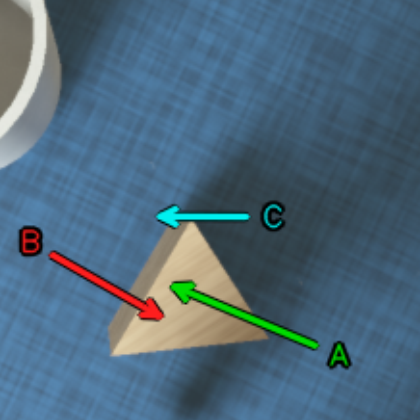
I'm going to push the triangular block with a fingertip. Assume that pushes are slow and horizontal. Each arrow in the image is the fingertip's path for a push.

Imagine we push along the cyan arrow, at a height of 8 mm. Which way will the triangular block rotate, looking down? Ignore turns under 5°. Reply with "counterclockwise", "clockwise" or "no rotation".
counterclockwise
